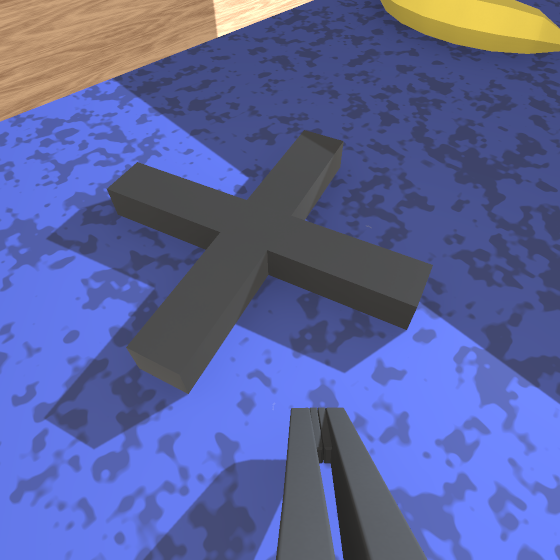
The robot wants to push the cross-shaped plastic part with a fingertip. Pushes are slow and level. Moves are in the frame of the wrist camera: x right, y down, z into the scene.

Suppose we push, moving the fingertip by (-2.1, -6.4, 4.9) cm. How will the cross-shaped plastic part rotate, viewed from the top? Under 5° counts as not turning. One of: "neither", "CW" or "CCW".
neither

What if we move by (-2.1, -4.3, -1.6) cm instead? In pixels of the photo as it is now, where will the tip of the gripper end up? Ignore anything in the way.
(243, 269)

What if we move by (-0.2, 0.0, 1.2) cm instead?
(306, 402)

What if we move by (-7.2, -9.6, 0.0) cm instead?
(81, 97)
